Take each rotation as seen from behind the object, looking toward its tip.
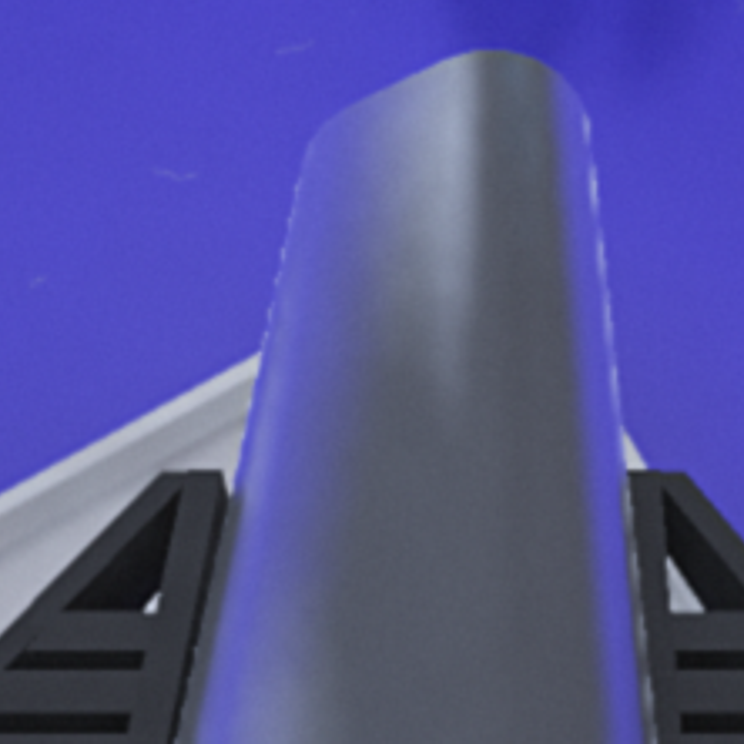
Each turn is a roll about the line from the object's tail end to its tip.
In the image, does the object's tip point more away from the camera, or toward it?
away

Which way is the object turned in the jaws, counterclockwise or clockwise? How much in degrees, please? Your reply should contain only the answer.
27 degrees counterclockwise

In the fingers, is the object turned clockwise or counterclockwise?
counterclockwise
